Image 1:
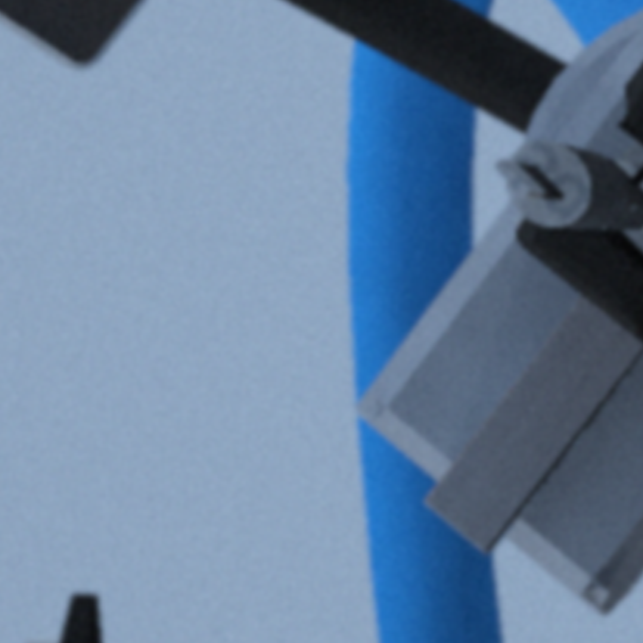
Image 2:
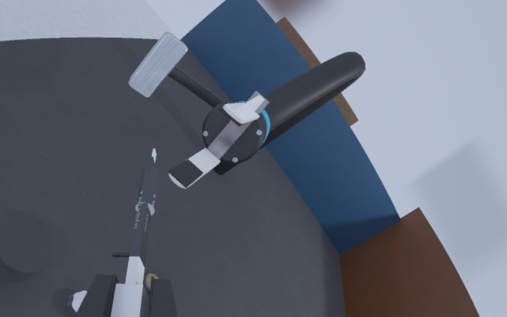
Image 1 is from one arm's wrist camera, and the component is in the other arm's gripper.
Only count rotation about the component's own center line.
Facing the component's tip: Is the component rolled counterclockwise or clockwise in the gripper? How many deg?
Clockwise, 7°
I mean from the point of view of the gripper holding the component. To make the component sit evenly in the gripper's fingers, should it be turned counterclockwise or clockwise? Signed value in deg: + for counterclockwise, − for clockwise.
-7
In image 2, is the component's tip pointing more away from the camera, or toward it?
Away
